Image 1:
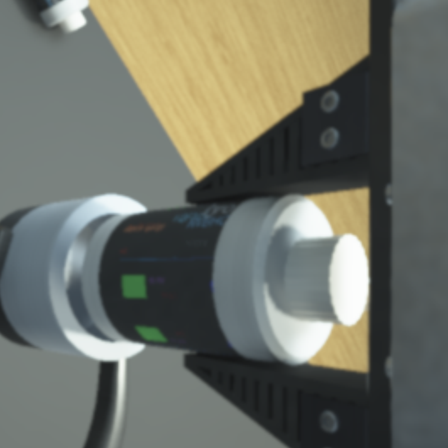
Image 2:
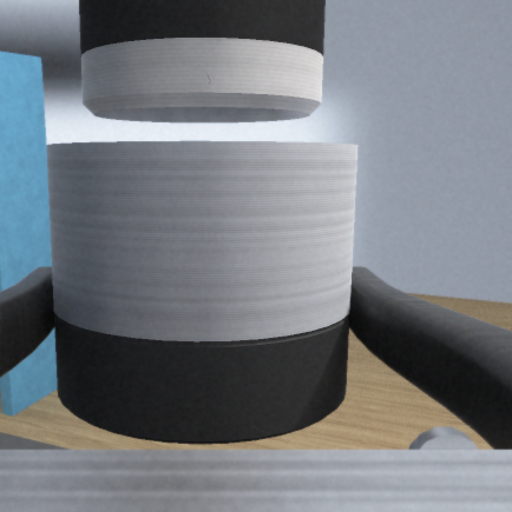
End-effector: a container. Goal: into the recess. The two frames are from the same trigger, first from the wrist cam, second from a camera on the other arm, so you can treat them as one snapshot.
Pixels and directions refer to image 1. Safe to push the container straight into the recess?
Yes. It's lined up and straight, so slide it straight in.
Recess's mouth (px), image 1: (117, 277)
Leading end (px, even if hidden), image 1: (128, 277)
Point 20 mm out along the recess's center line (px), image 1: (158, 278)
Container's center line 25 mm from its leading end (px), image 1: (182, 278)
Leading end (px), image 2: (202, 116)
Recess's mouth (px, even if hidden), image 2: (201, 146)
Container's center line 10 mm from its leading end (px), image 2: (202, 61)
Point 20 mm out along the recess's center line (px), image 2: (202, 37)
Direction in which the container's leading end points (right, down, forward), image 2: [0.00, 0.98, 0.19]
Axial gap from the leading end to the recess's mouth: 5.6 mm
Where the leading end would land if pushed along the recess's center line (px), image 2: (201, 146)
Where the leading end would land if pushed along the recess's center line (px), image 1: (117, 277)
